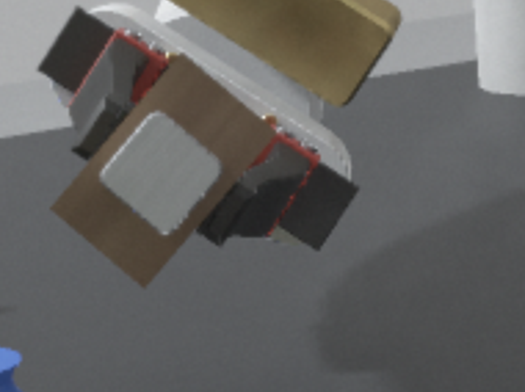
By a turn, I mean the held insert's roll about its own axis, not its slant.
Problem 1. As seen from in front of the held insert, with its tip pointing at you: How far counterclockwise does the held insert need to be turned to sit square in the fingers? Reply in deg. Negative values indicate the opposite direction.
7
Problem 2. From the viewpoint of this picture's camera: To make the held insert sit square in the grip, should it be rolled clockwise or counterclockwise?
counterclockwise
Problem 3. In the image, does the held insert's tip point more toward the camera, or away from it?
toward
